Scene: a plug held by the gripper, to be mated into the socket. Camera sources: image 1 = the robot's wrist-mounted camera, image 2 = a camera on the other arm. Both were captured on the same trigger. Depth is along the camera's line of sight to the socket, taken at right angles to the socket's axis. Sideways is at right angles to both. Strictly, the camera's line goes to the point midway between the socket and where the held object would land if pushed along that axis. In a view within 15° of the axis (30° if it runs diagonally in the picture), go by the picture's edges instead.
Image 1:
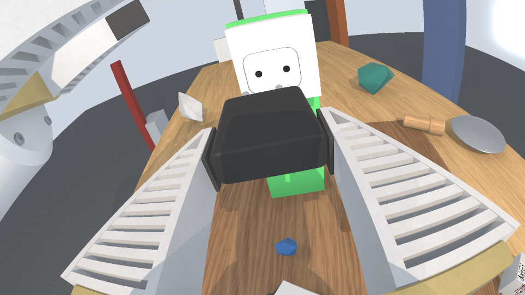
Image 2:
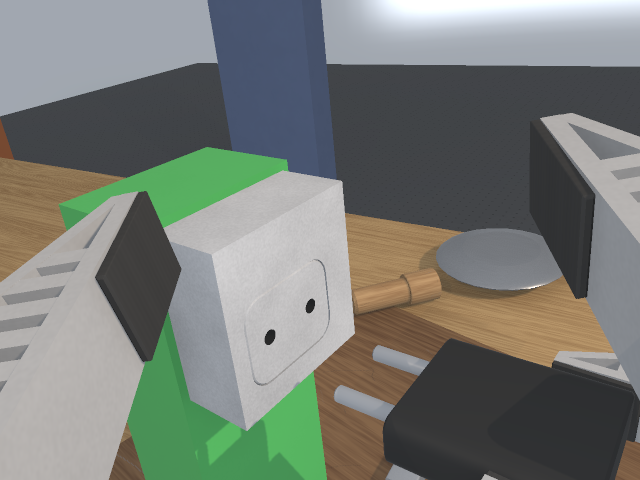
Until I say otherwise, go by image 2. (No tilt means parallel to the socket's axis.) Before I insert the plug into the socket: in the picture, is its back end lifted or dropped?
Lifted
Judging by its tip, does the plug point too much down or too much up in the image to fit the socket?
down
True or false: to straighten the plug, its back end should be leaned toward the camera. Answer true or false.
true
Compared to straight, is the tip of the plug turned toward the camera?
Yes
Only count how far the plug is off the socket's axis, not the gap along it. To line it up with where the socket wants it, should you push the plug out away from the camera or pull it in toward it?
Push out
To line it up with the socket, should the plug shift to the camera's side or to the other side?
the other side
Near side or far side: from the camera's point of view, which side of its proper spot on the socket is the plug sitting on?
Near side
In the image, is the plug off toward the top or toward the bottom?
Bottom
